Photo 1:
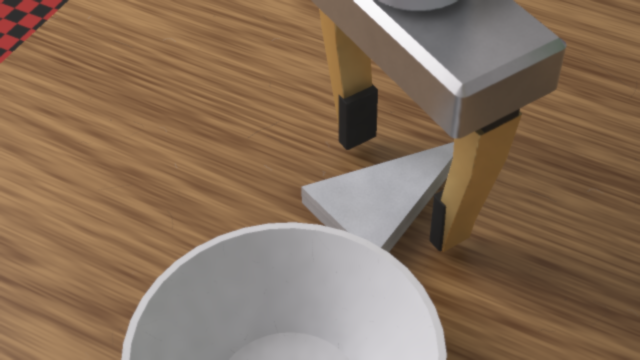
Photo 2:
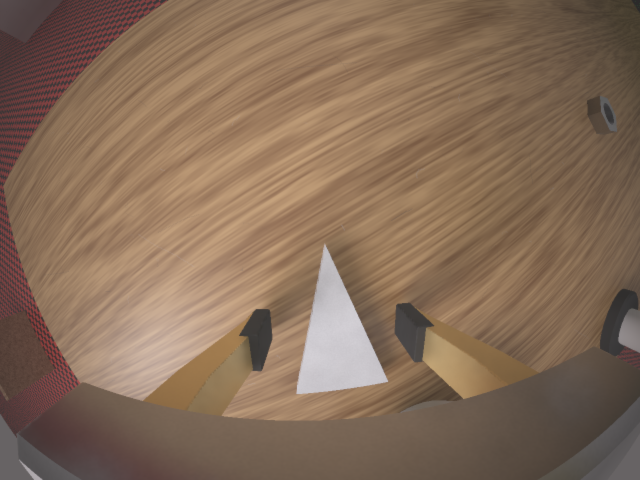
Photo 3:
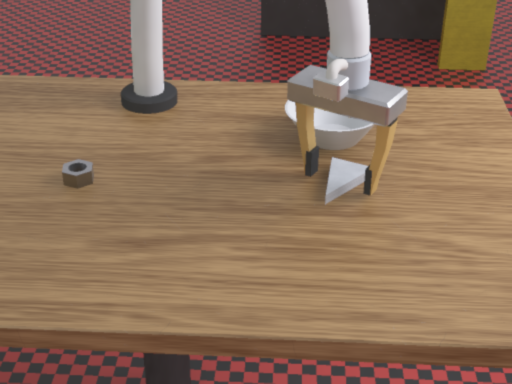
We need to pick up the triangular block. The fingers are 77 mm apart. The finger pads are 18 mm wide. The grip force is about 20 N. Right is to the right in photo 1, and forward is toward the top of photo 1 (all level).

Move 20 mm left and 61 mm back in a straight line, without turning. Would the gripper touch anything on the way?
Yes
